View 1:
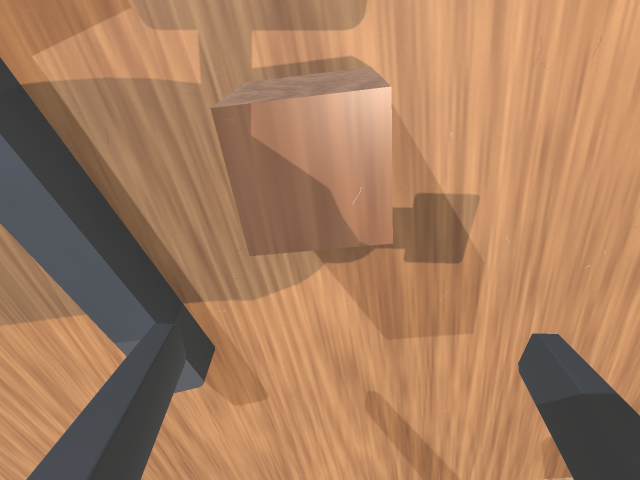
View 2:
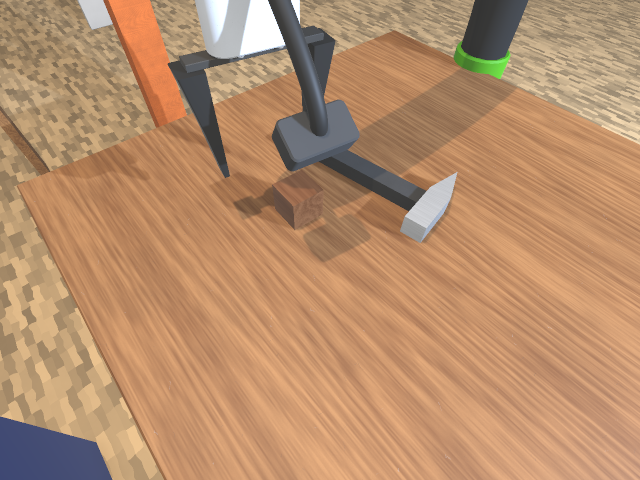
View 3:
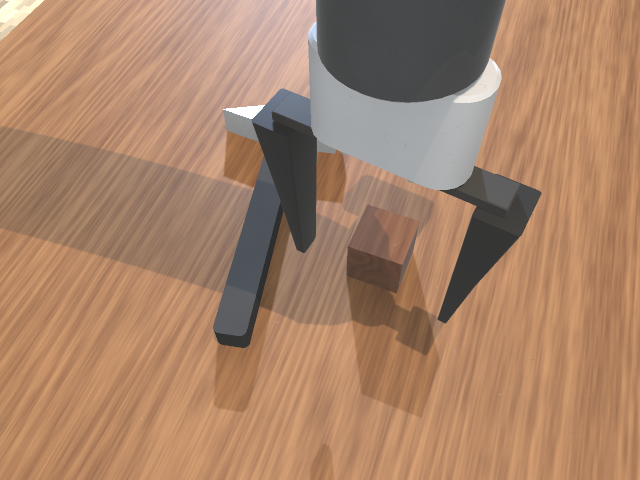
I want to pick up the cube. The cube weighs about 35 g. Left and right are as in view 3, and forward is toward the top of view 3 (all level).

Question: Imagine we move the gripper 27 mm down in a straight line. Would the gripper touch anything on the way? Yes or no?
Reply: No
